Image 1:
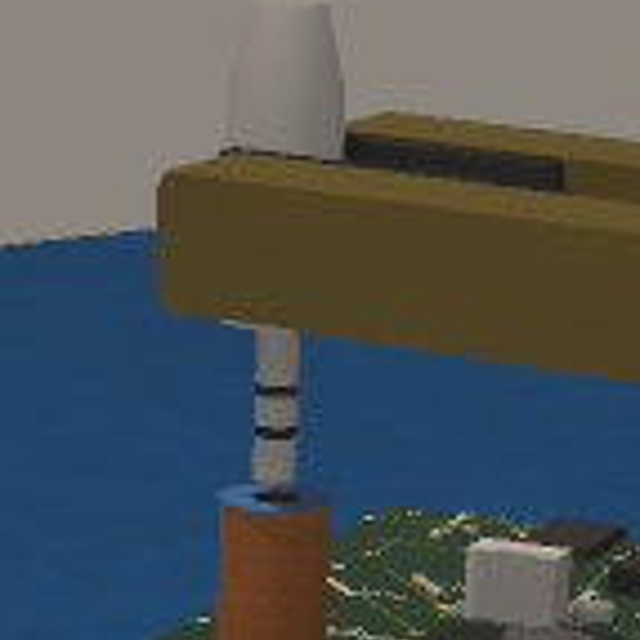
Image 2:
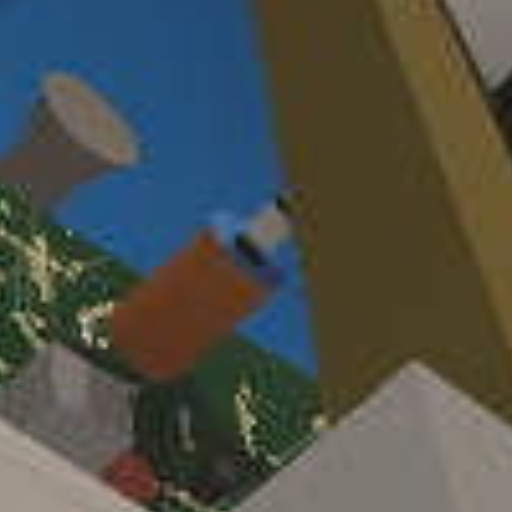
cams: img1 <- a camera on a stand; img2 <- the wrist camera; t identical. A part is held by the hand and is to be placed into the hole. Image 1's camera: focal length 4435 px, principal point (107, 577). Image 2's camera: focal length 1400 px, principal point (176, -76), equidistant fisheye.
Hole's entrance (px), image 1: (275, 497)
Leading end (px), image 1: (274, 484)
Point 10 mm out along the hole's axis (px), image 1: (278, 381)
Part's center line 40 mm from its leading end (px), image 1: (288, 5)
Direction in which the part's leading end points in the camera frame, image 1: [-0.02, 0.97, 0.26]
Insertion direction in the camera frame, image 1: [-0.02, 0.96, 0.27]
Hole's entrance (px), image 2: (248, 250)
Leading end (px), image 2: (255, 240)
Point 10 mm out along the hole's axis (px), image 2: (323, 180)
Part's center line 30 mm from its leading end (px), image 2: (489, 19)
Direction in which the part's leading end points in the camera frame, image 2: [-0.67, 0.70, 0.24]
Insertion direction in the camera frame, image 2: [-0.67, 0.70, 0.24]
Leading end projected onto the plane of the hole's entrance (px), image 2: (246, 248)
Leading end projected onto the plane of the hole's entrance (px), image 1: (273, 498)
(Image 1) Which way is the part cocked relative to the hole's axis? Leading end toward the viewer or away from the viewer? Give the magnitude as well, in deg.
0 deg
